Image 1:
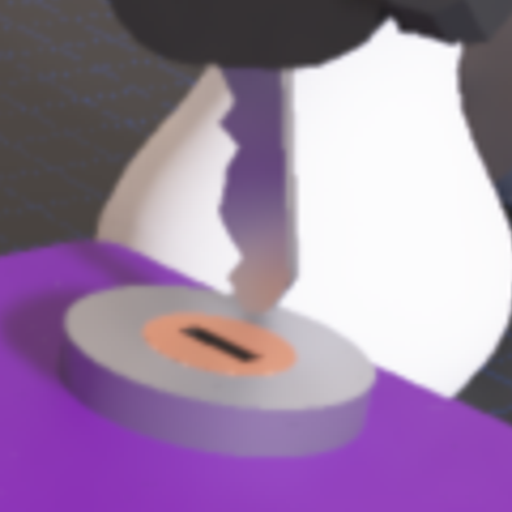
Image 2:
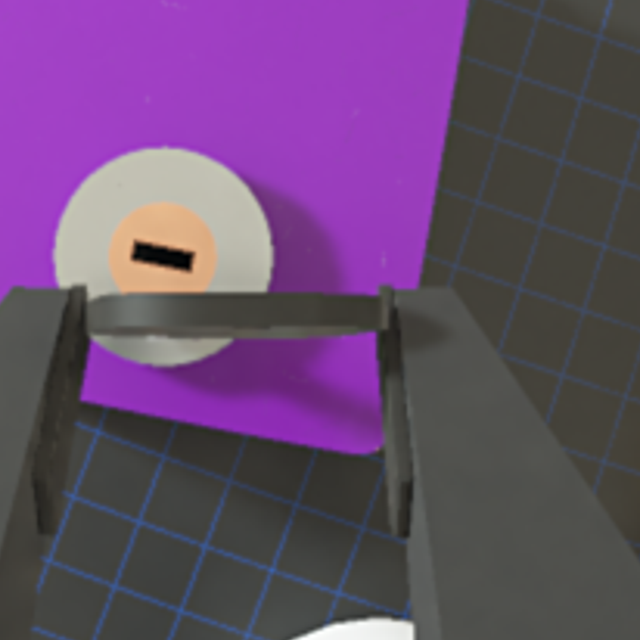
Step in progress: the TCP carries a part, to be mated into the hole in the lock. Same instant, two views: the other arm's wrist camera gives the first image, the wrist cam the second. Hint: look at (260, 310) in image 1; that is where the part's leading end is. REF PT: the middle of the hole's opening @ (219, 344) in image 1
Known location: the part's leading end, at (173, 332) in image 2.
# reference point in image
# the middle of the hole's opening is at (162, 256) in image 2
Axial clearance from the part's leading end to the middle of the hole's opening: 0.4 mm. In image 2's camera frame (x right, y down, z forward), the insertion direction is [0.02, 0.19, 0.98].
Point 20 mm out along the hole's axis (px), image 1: (265, 115)
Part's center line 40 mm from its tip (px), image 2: (242, 314)
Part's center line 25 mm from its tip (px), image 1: (249, 22)
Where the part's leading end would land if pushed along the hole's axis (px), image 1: (259, 315)
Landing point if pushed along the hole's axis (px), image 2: (173, 332)
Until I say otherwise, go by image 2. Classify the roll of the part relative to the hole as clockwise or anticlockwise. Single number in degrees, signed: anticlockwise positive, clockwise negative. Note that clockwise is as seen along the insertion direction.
11
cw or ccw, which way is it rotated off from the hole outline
ccw
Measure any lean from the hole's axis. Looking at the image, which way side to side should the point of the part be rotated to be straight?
Right
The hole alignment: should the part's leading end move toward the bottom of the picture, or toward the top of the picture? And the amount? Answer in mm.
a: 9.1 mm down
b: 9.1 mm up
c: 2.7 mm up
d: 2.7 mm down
b
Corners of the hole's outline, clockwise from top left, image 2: (133, 239), (195, 251), (191, 273), (129, 260)
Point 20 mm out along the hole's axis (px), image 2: (148, 249)
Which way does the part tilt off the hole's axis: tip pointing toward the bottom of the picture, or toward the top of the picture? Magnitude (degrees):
Down, 3°
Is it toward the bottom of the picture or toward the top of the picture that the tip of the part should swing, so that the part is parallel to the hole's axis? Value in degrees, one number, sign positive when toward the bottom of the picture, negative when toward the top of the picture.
-3
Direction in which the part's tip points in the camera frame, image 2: [-0.20, 0.24, 0.95]
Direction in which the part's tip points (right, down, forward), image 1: [0.09, 0.93, 0.35]
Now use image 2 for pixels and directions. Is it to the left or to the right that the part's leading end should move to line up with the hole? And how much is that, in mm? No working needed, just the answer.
Left, 1.3 mm
